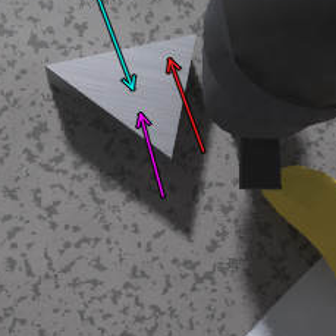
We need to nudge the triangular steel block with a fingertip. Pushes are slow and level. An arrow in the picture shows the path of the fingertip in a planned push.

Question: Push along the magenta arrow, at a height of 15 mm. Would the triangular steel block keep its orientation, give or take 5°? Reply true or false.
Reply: false
